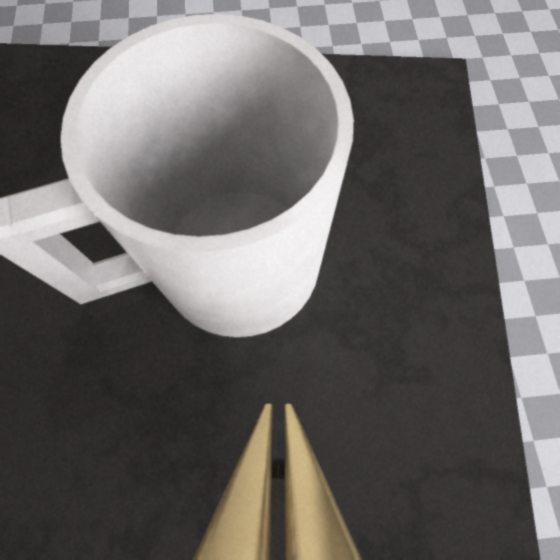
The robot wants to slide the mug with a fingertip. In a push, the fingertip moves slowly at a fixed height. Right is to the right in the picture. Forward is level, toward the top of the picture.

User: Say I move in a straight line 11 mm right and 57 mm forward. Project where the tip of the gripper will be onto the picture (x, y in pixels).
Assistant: (306, 264)

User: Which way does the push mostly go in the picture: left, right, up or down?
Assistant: up

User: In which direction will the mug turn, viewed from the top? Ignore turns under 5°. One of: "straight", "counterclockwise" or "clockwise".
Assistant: counterclockwise

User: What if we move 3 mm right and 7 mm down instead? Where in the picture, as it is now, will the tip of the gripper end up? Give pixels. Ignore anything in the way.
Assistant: (286, 412)
